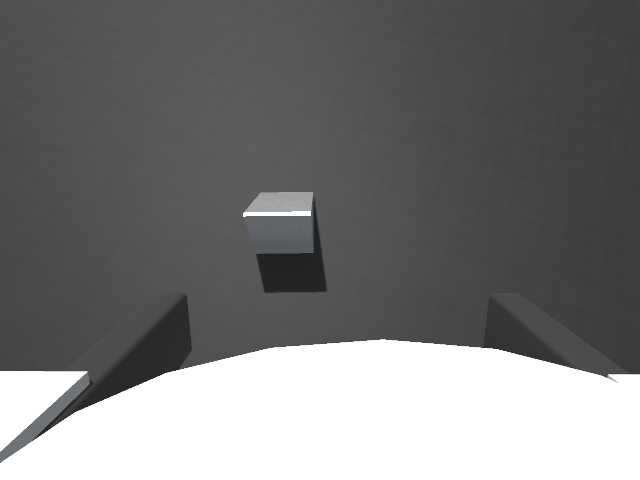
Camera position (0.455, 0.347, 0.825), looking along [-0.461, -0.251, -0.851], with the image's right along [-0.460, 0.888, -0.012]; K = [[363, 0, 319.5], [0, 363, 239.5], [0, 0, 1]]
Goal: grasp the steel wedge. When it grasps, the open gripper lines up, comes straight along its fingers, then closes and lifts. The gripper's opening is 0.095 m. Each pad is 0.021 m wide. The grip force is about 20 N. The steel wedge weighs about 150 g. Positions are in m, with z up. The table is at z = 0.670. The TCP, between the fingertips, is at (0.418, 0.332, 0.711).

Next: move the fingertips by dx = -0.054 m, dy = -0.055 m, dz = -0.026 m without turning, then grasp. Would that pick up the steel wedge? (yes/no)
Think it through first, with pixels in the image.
Open fingertips: (186, 194) and (379, 194)
Their height above the table: 0.015 m
Way in: clear.
The fingers overlap it by 0.029 m from their tips.
Width at the pads: 0.027 m
Once gripped, the pads press on it head-on.
Weight: about 150 g
Center of mass: (283, 218)
The pads can hold that.
Answer: yes
